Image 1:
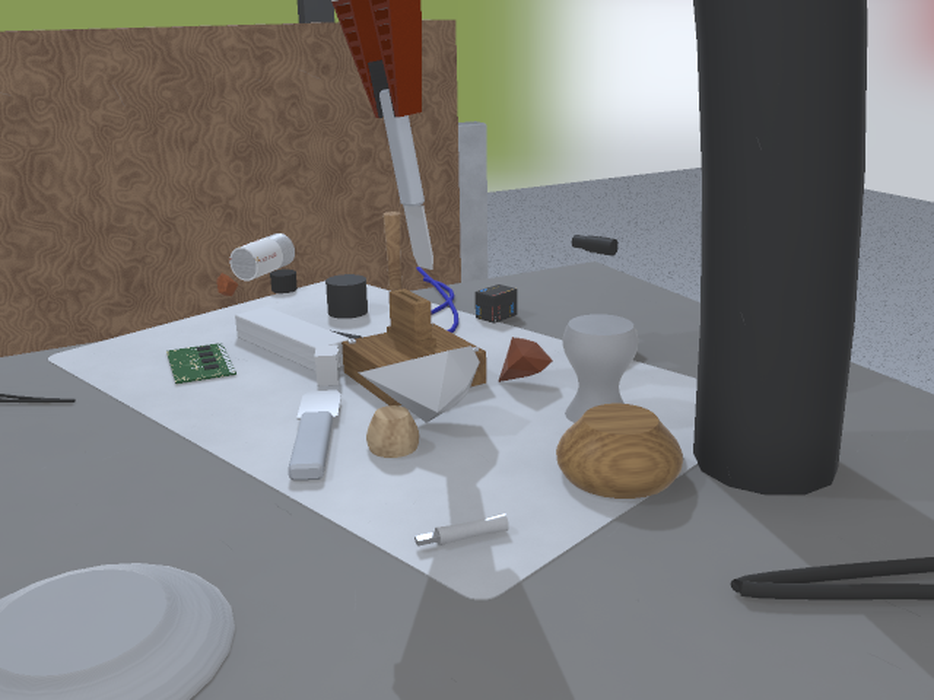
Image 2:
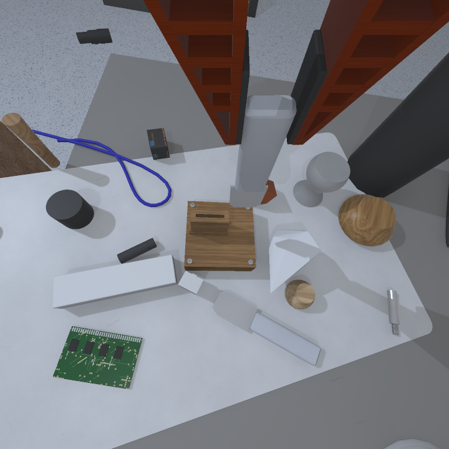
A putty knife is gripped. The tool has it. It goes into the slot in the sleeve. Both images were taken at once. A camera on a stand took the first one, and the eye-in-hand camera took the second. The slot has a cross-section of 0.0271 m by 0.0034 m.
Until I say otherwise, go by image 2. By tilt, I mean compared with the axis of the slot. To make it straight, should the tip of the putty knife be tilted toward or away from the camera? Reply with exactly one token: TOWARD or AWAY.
TOWARD
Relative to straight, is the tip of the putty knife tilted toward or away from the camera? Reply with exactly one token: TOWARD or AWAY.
AWAY
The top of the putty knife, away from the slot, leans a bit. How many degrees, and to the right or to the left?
4° to the left
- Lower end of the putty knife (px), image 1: (425, 268)
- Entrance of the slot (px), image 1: (409, 296)
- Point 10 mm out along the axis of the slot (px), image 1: (408, 282)
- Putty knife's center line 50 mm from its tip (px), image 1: (410, 193)
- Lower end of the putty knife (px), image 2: (244, 206)
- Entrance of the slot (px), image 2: (210, 215)
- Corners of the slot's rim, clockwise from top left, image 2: (195, 213), (224, 214), (224, 218), (195, 217)
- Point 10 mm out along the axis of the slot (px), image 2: (210, 211)
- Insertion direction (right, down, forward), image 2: [-0.11, 0.36, 0.93]
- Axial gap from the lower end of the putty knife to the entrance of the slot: 26.8 mm
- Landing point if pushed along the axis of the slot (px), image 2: (238, 218)
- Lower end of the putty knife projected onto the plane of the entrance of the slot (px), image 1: (426, 306)
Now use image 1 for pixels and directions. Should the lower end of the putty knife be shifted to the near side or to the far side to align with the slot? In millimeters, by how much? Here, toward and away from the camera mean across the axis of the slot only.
Far side, 25.1 mm
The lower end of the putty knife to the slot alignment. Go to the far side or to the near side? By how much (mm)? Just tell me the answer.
Far side, 25.1 mm
